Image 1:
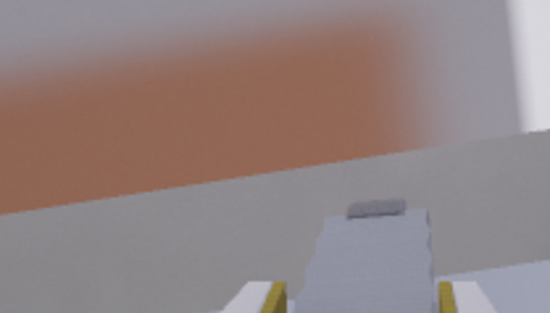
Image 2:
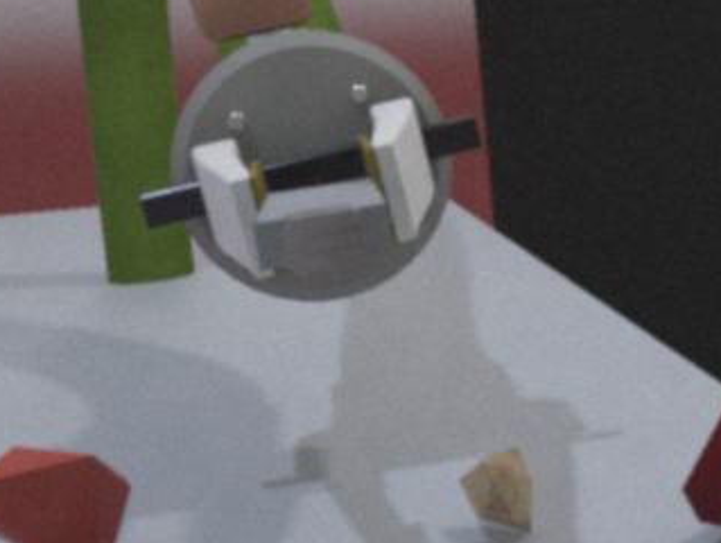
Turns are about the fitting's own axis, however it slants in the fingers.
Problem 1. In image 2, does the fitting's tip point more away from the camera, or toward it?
toward
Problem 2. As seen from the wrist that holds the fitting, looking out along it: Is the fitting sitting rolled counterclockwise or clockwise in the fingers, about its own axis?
counterclockwise
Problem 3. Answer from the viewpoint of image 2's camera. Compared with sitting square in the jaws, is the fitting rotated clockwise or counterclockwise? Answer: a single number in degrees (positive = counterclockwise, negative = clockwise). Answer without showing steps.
-5.3
